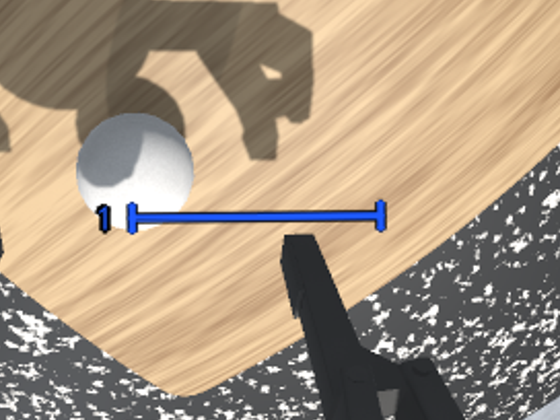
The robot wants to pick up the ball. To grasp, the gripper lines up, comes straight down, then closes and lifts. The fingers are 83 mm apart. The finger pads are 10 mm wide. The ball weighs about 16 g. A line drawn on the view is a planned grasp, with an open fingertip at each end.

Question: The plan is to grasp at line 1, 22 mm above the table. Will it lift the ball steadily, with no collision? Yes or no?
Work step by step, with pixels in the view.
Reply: Open fingertips: [132, 218] and [380, 215]
Way in: a finger hits the ball at [127, 225].
Answer: No
